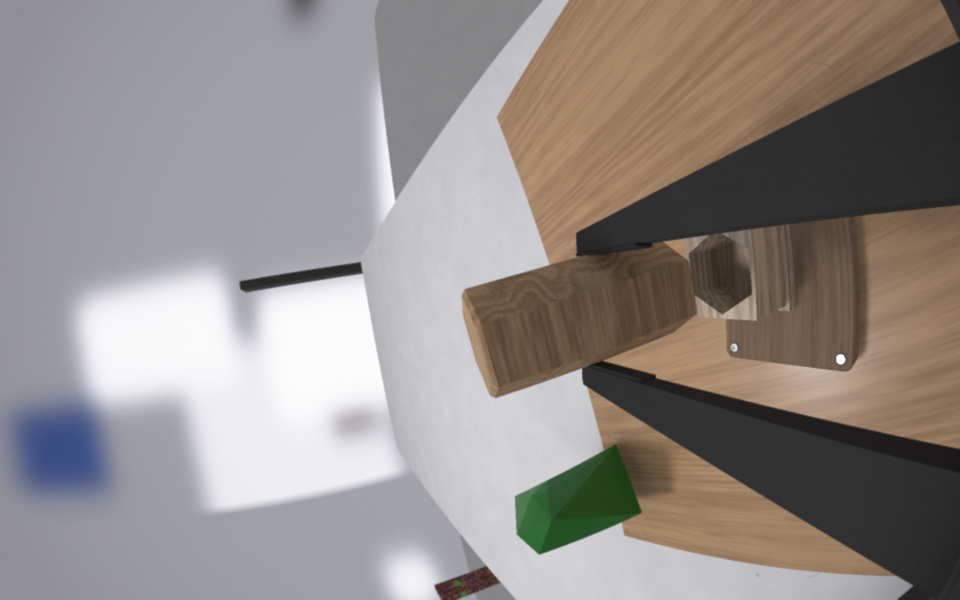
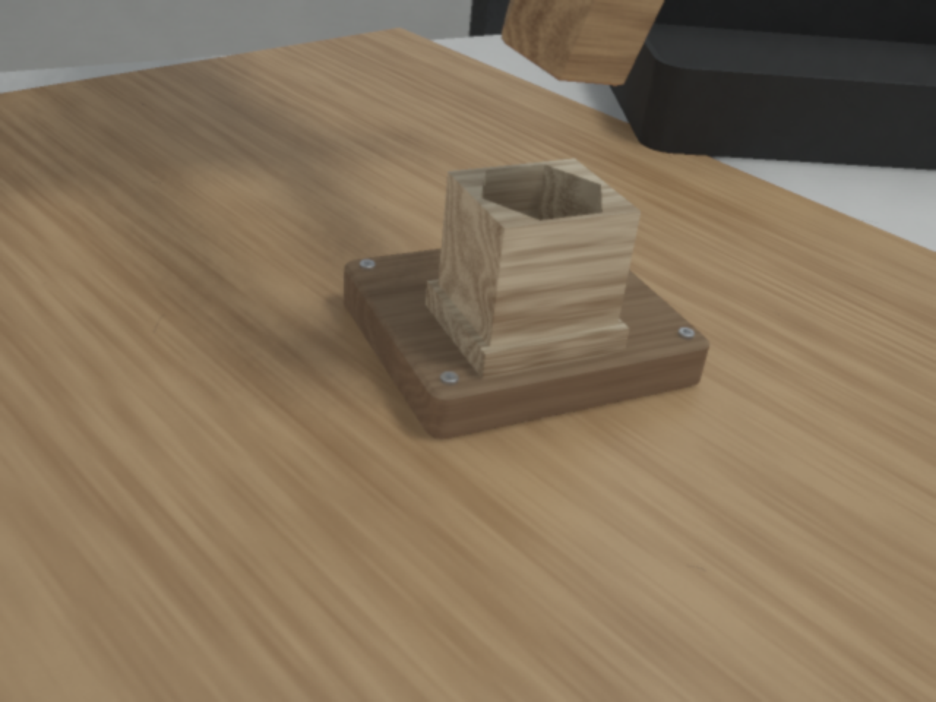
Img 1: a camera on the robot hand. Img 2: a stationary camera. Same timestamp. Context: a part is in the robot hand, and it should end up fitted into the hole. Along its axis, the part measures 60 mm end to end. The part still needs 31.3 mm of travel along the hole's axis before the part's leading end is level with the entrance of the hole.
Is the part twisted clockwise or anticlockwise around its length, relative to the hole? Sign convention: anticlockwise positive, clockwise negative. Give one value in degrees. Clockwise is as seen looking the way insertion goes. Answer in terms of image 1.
0
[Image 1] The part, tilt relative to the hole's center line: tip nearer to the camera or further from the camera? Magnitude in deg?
16° nearer
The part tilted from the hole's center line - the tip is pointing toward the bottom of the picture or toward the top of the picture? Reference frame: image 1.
Up
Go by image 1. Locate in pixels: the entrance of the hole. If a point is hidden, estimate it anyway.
(719, 272)
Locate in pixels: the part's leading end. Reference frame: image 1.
(668, 284)
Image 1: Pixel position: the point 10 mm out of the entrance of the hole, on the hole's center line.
(705, 275)
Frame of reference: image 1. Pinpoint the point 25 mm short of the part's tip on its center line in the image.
(598, 307)
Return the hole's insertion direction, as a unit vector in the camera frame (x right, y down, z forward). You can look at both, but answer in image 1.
[0.90, -0.16, 0.40]
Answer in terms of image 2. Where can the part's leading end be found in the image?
(562, 49)
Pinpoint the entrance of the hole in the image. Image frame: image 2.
(542, 190)
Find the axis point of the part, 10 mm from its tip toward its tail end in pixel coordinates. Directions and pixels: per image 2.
(581, 4)
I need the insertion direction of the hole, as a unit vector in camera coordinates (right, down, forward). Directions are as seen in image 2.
[-0.09, 0.83, 0.55]
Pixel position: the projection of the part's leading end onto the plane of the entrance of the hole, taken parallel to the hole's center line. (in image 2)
(542, 191)
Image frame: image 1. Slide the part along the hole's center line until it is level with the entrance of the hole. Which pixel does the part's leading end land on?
(719, 272)
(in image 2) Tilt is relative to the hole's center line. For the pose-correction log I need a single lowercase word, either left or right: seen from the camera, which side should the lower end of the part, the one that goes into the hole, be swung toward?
right
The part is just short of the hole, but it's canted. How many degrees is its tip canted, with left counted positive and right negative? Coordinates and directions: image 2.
+14°
